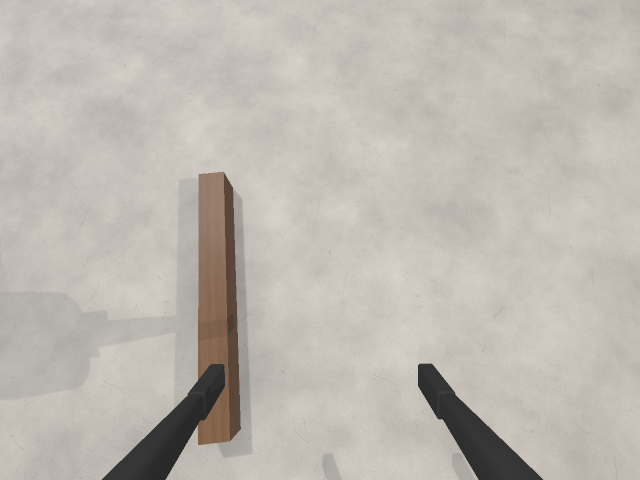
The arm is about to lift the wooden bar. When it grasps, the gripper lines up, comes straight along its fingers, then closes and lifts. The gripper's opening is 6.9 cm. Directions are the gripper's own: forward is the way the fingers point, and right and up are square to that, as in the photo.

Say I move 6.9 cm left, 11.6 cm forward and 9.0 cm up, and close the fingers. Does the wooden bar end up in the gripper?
No.
